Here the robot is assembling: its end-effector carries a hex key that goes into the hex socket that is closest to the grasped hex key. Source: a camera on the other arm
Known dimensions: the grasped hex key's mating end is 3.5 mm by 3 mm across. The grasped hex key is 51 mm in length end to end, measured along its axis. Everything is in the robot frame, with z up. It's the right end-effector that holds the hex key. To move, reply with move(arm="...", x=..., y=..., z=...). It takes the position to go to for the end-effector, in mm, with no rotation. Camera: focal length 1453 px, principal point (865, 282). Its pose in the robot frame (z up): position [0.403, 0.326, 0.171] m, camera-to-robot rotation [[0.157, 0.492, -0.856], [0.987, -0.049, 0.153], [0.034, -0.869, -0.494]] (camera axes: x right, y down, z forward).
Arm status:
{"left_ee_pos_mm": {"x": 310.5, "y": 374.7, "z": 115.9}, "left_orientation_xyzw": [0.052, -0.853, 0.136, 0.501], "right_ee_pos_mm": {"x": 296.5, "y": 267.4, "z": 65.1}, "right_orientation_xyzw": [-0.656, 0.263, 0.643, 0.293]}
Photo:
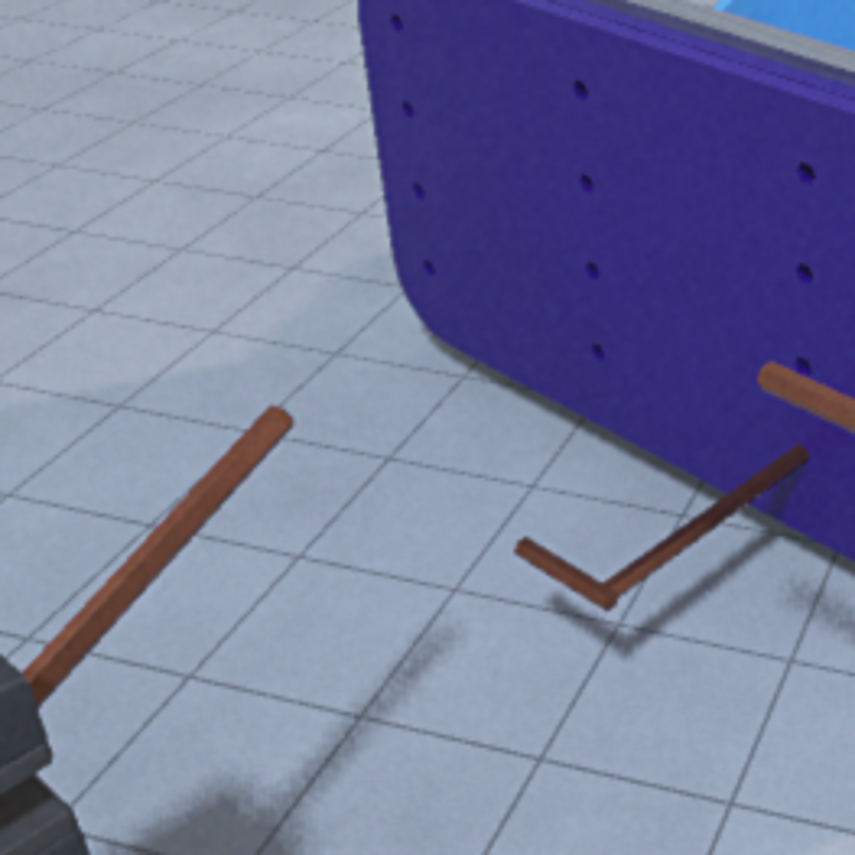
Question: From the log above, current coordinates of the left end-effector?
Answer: {"x": 310.5, "y": 374.7, "z": 115.9}
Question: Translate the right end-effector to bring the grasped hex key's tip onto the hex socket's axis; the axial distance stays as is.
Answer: move(arm="right", x=299.0, y=269.8, z=64.7)
